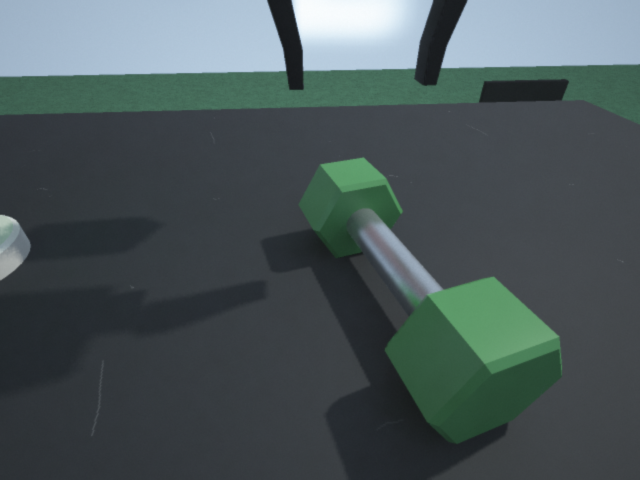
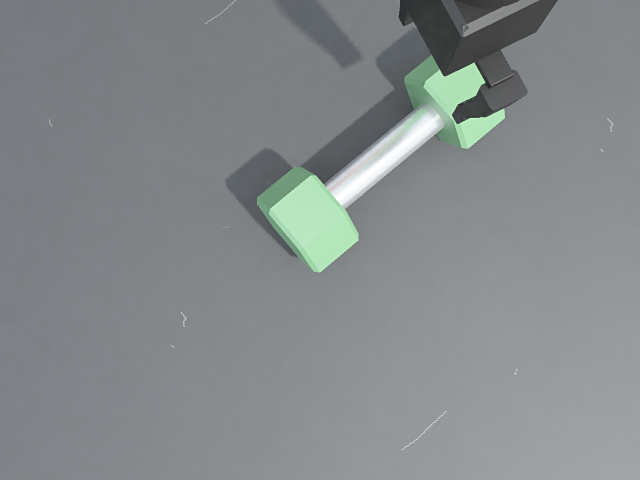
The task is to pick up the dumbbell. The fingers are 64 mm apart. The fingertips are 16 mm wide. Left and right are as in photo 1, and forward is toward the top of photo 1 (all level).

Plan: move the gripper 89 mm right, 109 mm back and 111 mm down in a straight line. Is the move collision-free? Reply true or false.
false
